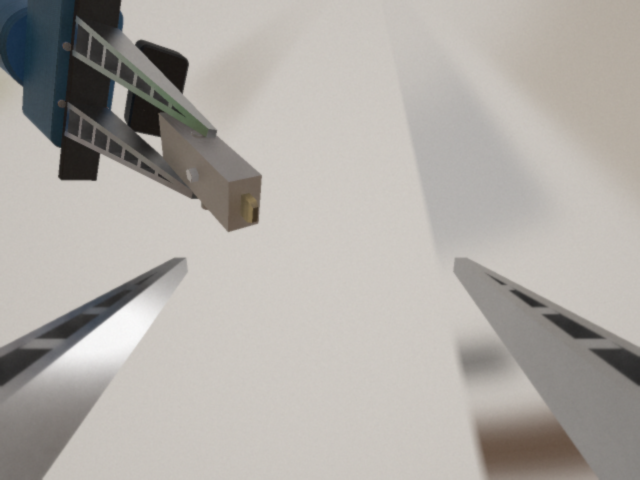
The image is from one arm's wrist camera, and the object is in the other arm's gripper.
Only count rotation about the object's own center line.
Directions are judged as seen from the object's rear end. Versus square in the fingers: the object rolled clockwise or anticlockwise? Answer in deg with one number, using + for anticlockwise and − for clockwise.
-17.1

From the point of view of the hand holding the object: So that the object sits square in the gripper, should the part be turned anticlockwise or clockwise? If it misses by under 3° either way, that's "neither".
anticlockwise

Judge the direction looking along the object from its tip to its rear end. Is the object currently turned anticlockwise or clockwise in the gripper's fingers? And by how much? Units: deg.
17.1° anticlockwise
